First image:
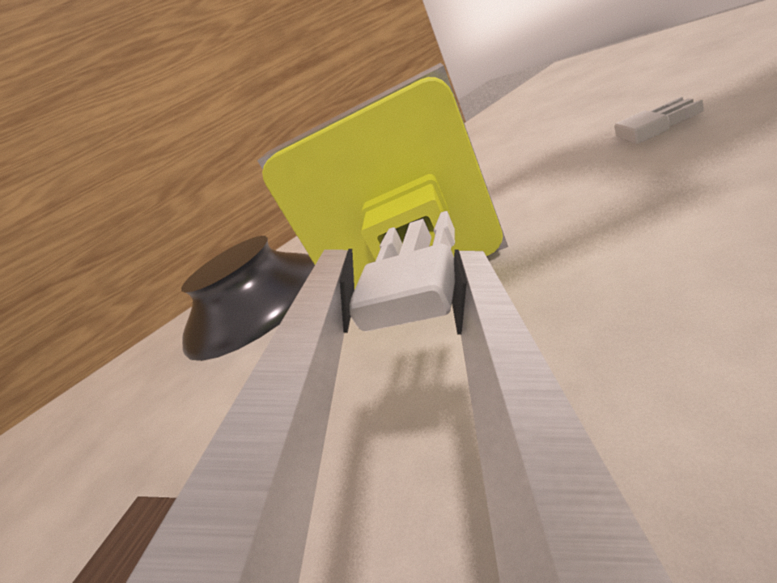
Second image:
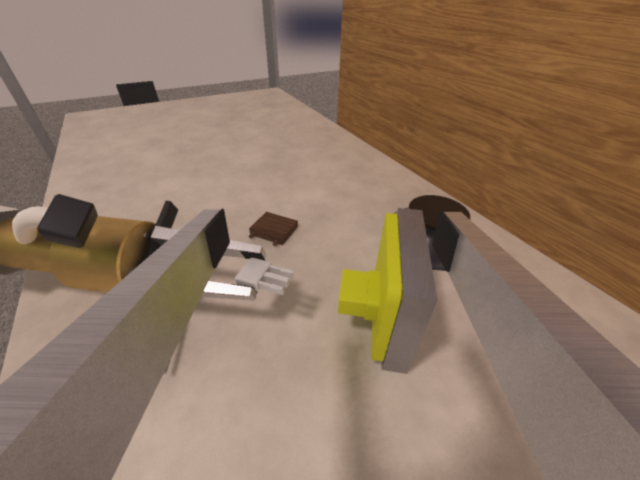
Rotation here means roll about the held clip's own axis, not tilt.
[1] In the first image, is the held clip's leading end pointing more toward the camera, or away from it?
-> Away
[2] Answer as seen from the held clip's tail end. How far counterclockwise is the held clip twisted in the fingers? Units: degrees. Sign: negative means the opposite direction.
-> 25
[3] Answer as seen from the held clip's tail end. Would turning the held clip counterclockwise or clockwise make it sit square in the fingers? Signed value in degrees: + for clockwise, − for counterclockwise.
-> 25
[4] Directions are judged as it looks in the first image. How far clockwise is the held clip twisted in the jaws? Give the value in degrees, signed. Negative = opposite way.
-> -25
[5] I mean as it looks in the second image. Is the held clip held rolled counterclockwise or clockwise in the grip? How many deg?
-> Clockwise, 25°
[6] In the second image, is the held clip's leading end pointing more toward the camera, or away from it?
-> Toward
